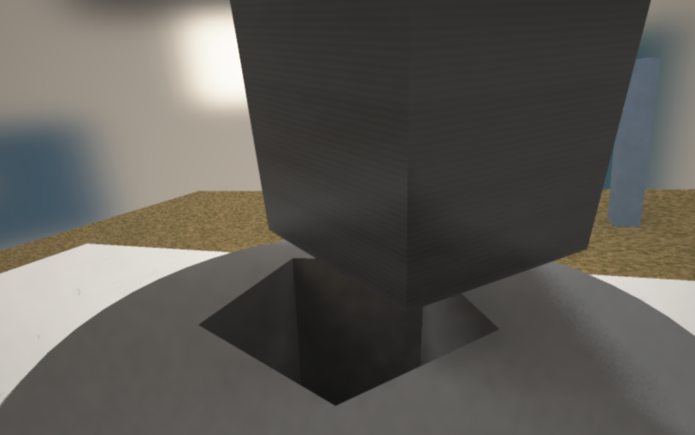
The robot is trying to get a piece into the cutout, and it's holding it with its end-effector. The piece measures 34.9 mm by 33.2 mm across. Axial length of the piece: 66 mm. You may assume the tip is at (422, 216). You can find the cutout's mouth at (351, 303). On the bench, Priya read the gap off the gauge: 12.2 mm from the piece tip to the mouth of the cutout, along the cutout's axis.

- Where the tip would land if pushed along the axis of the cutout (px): (418, 305)
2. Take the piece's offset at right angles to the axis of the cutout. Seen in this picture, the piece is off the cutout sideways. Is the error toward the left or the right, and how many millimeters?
Toward the right, 9 mm
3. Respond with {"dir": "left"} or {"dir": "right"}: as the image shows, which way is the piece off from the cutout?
{"dir": "right"}
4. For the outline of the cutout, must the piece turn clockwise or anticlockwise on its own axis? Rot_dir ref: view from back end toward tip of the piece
Anticlockwise
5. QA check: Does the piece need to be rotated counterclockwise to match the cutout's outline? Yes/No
Yes
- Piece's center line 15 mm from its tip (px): (426, 87)
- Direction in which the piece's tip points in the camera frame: [0.03, 0.88, 0.48]
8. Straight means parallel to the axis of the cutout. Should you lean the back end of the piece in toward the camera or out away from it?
away
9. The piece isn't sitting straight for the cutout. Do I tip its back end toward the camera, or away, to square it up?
Away
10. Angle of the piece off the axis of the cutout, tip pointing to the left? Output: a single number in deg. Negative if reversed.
-1
